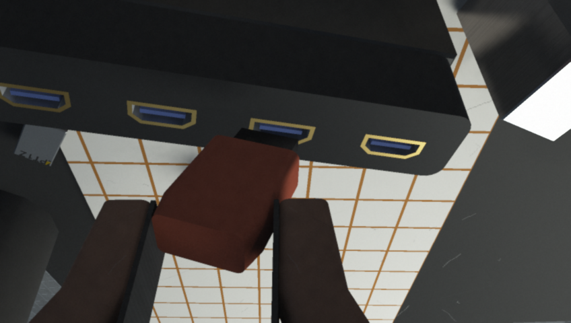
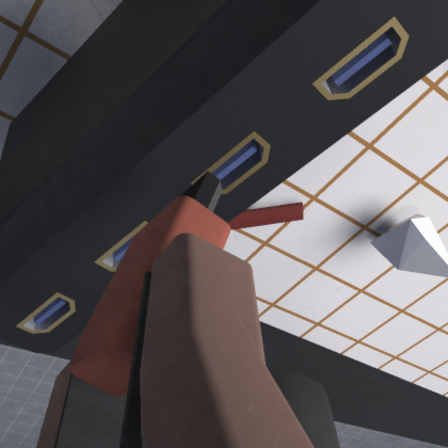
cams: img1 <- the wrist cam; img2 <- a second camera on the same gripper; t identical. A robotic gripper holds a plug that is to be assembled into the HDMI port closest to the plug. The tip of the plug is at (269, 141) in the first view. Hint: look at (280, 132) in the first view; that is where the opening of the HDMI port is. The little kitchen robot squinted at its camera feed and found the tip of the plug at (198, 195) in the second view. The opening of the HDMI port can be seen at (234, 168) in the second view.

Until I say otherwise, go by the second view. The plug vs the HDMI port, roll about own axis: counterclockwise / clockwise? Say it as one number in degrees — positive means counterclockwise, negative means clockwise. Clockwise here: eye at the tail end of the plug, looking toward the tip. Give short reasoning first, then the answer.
Across its tip, its midline runs from (188, 188) to (208, 202)
Matched to the HDMI port, that would run from (189, 187) to (206, 203)
So it's rolled about 12° counterclockwise
Answer: 12
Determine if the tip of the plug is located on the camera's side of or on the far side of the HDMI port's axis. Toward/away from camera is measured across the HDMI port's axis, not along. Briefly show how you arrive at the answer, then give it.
The second view: tip at (198, 195), HDMI port at (234, 168)
The first view: tip at (269, 141), HDMI port at (280, 132)
Let g be the gap along the axis, d the offset away from the second view's camera, and s the offset to the right in the second view
s ≈ -7.3 mm
In the second view it looks 3.7 mm out along the axis: 0.62 g + 0.78 d + 0.04 s = 3.7
In the first view it looks -2.6 mm across the axis (right is positive): -0.75 d + 0.66 s = -2.6
Solving: g = 10.2 mm, d = -3.0 mm
Answer: Camera's side
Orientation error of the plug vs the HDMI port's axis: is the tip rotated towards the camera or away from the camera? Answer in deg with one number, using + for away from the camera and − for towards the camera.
-5
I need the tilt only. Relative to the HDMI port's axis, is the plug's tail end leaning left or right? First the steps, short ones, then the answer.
Tip at (198, 195)
30 mm back along its center line: (131, 335)
If it were straight, that would be at (211, 330)
The difference has a component of 81.9 px left
At about 6.76 px/mm, that's 81.9 / 6.76 = 12.1 mm
Its tail end leans asin(12.1 / 30) = 24° that way, so its tip points right
Answer: Left
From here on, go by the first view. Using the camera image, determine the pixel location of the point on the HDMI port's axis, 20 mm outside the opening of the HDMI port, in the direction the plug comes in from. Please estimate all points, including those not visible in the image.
(280, 194)
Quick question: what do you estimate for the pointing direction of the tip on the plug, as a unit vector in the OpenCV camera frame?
[0.32, -0.53, 0.79]
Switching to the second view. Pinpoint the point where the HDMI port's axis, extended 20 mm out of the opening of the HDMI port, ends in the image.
(246, 240)
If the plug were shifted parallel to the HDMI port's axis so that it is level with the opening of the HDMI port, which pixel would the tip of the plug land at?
(194, 160)
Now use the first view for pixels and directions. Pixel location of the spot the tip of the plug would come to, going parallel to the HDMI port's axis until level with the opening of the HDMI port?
(270, 111)
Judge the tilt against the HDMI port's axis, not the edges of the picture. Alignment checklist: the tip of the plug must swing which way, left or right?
left
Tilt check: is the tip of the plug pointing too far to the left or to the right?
right
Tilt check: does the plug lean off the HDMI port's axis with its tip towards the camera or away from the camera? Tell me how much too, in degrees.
Away, 15°
